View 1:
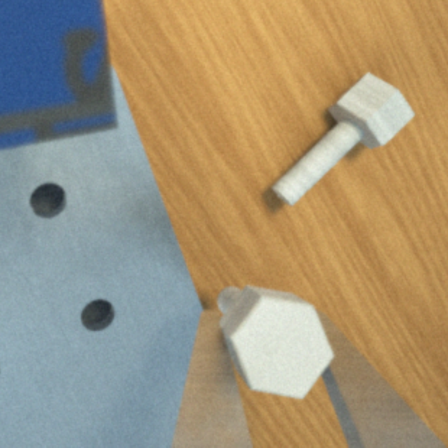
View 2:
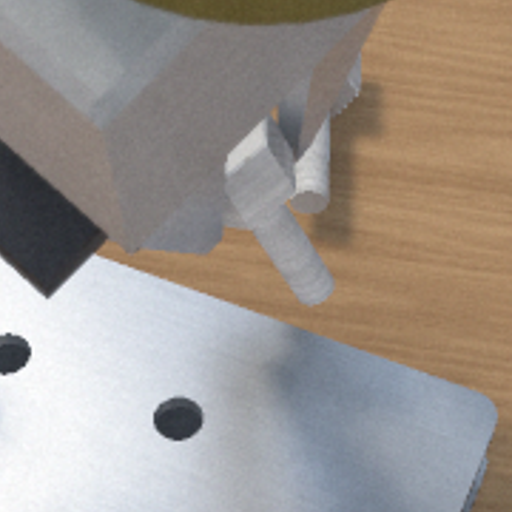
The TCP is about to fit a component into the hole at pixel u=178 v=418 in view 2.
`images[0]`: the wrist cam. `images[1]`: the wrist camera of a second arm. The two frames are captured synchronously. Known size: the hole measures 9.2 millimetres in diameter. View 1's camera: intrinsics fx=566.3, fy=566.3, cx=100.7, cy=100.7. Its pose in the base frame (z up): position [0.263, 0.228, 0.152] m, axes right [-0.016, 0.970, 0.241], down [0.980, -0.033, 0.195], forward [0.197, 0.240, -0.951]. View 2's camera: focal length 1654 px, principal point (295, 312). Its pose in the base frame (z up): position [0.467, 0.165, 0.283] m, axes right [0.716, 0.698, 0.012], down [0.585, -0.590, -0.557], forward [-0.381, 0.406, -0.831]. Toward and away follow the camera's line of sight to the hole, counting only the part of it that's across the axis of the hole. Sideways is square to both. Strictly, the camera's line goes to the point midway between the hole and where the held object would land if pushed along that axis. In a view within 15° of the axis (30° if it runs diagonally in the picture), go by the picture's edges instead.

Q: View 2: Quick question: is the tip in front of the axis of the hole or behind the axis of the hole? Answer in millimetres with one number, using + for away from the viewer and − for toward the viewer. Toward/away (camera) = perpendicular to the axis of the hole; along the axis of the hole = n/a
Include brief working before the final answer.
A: View 2: tip at (315, 288), hole at (178, 418)
View 1: tip at (231, 301), hole at (97, 315)
Let g be the gap along the axis, d the offset away from view 2's camera, and s the offset to the right in view 2
s ≈ 26.1 mm
In view 2 it looks 22.2 mm out along the axis: 0.5 g + 0.86 d - 0.07 s = 22.2
In view 1 it looks 11.9 mm out along the axis: 0.57 g - 0.35 d + 0.75 s = 11.9
Solving: g = 2.7 mm, d = 26.4 mm
Final answer: 26.4

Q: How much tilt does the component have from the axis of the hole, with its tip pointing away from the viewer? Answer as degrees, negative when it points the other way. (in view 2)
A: -5
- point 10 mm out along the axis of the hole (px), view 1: (107, 337)
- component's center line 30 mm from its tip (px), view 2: (251, 190)
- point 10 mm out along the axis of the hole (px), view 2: (175, 390)
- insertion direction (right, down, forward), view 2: [-0.01, 0.56, 0.83]
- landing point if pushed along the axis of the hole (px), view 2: (315, 296)
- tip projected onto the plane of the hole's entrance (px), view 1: (227, 295)

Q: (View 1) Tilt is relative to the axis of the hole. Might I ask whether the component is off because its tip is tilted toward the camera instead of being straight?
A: No

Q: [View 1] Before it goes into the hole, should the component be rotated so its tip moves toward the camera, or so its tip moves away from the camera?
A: It should be rotated so its tip moves toward the camera.
